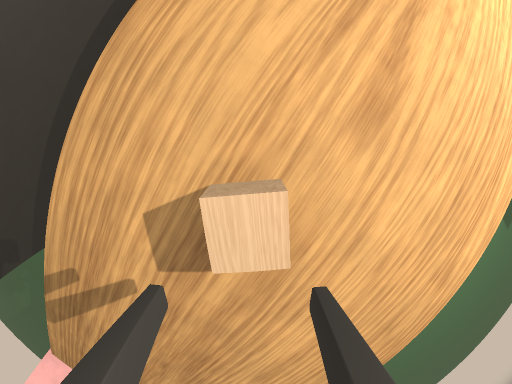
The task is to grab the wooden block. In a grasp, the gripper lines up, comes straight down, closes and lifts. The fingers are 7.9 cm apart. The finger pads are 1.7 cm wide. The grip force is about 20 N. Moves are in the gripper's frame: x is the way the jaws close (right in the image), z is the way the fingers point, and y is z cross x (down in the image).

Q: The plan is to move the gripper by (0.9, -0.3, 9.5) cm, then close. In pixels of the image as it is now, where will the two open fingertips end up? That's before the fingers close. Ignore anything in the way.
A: (210, 226) and (297, 225)

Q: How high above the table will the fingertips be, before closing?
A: 1.0 cm

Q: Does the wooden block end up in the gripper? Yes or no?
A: Yes
